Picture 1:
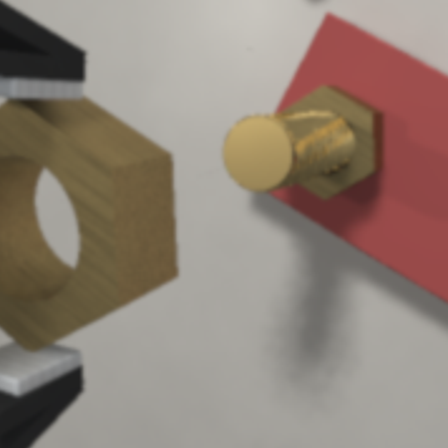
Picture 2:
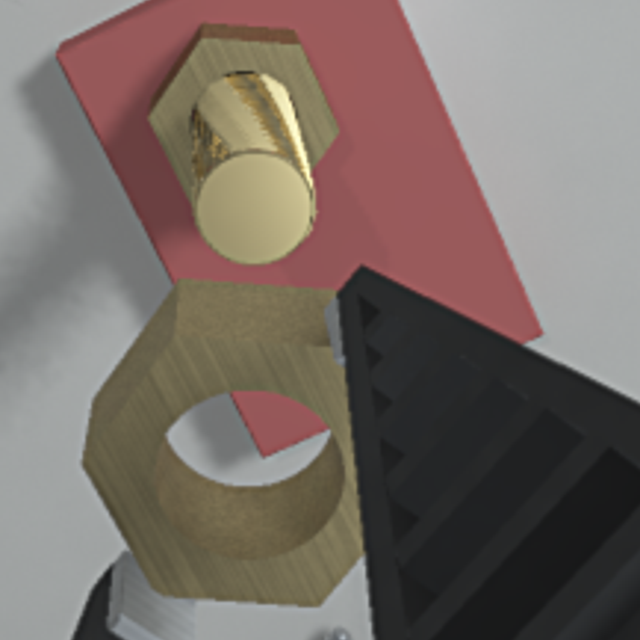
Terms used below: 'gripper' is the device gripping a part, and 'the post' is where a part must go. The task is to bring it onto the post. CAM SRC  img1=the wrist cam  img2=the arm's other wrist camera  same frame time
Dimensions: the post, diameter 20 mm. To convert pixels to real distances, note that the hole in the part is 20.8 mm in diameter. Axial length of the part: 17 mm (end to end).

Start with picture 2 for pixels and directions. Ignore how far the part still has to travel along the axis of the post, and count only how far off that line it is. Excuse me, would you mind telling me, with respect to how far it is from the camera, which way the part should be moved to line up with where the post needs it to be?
Nearer the camera

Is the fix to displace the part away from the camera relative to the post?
No

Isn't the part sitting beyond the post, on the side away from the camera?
Yes

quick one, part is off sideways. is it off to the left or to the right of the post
to the left
